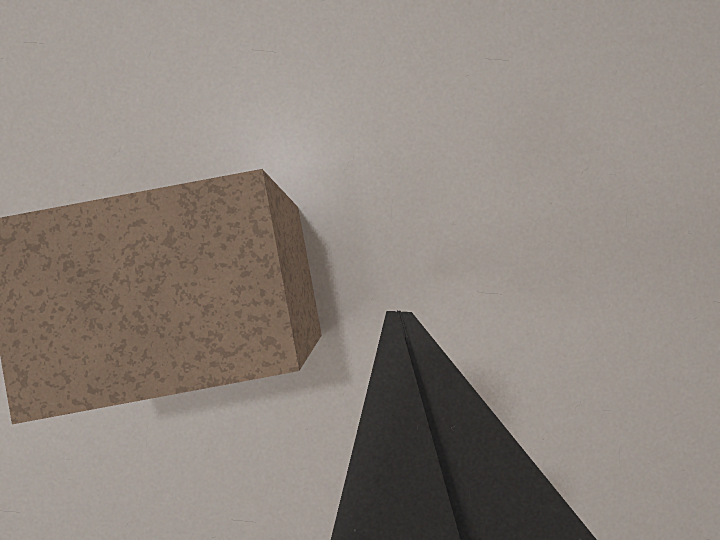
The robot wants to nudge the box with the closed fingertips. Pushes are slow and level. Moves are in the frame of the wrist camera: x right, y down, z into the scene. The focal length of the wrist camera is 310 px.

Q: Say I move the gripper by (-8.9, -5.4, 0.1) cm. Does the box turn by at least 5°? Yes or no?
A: Yes

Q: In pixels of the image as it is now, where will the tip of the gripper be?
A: (202, 202)

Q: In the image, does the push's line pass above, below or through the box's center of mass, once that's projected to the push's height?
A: Above it

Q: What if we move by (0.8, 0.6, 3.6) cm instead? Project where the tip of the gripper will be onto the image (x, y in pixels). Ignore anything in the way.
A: (403, 320)

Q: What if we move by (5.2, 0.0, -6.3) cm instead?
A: (636, 362)
